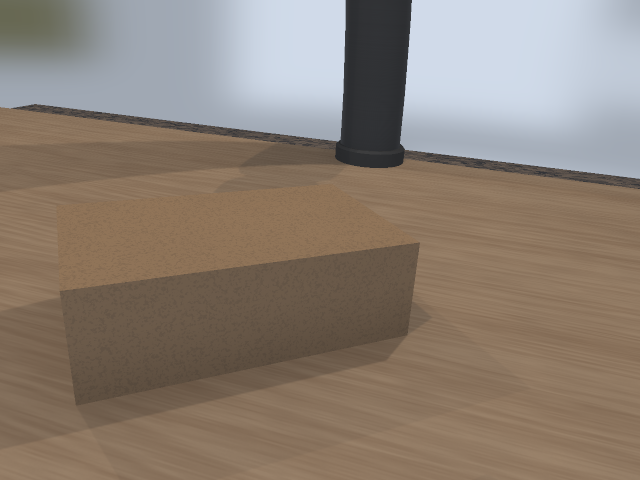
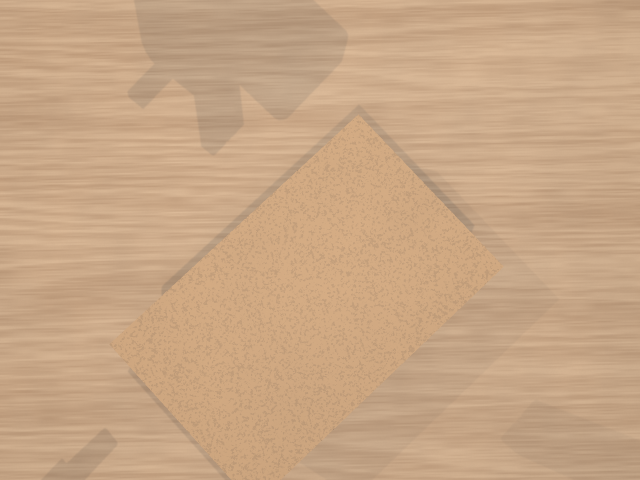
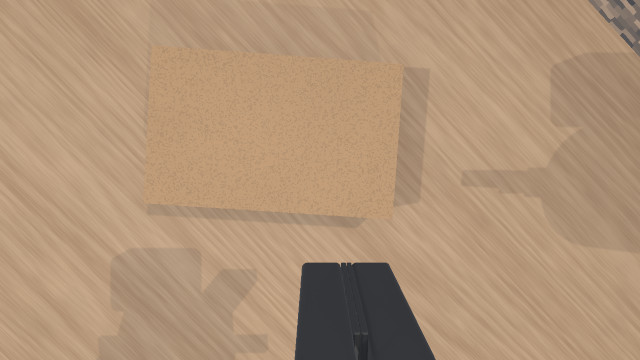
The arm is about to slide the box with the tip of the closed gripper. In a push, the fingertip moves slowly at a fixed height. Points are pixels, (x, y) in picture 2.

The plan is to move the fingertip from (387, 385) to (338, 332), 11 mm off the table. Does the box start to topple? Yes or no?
No
